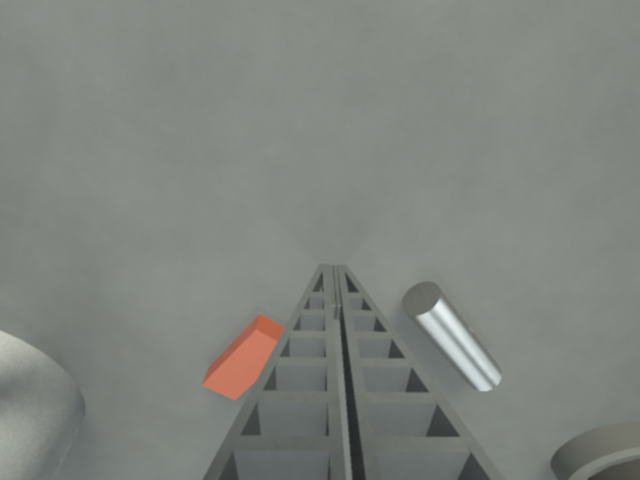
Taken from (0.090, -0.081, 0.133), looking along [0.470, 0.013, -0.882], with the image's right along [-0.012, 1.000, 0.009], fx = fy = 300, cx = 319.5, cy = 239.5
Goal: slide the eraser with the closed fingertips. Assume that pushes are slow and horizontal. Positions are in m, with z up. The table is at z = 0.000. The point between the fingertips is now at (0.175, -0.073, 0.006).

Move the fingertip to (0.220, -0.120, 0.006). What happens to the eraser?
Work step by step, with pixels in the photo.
The push goes from (332, 270) to (249, 335).
In the photo, it goes mostly left.
The center of mass is at (246, 358).
The push's line passes above the center of mass.
Pushing left, above the center of mass, turns it counterclockwise.
Answer: It slides, and turns counterclockwise by about 20° (seen from above).
